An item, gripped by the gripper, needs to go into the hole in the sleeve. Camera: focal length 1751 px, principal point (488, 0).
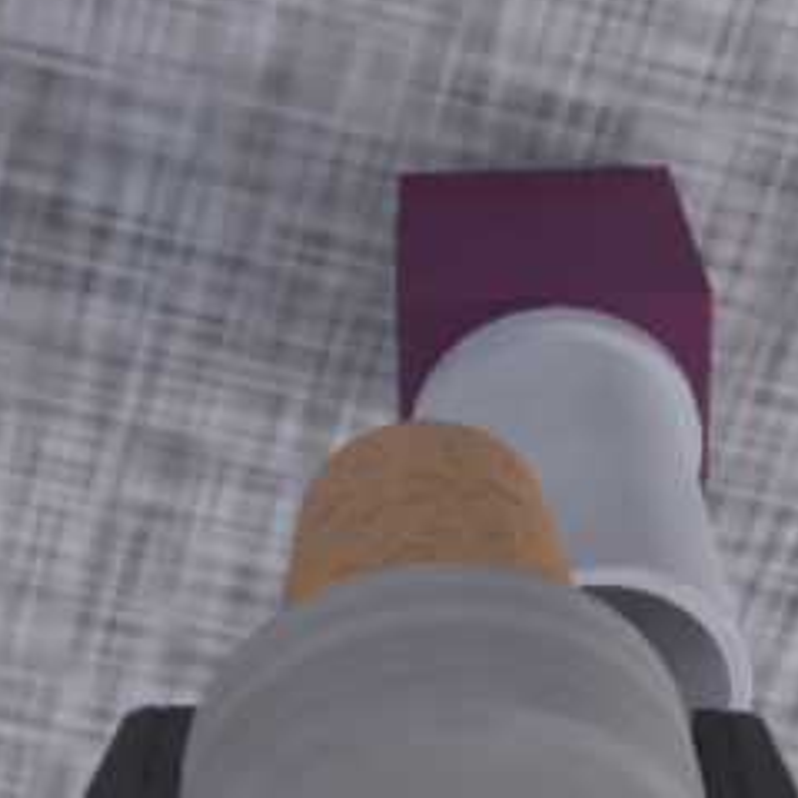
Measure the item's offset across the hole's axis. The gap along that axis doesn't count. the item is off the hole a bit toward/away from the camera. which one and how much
toward, 26.1 mm

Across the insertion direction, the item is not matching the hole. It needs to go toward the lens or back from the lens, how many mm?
Back from the lens, 26.1 mm.

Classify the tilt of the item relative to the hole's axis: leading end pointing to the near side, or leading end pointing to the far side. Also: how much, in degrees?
2 deg to the near side

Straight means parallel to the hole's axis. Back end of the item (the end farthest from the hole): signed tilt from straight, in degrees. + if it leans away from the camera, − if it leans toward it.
2°

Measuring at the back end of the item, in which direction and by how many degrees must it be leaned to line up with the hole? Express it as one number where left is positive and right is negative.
+2°

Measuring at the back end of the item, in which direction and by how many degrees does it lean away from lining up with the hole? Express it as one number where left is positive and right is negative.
-2°
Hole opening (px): (593, 702)
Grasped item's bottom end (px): (422, 525)
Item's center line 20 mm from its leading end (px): (433, 690)
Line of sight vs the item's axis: 37 deg
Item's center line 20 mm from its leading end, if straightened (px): (424, 683)
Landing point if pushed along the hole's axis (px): (421, 478)
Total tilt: 3 deg
